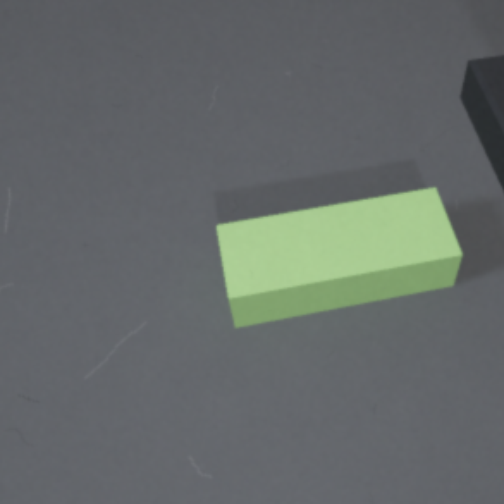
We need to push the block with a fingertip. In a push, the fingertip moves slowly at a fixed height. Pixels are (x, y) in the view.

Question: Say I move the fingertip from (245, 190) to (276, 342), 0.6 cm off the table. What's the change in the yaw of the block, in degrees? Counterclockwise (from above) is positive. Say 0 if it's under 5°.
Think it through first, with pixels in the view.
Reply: In the view, it goes mostly down.
The center of mass is at (337, 256).
The push's line passes left of the center of mass.
Pushing down, left of the center of mass, turns it counterclockwise.
Answer: 56
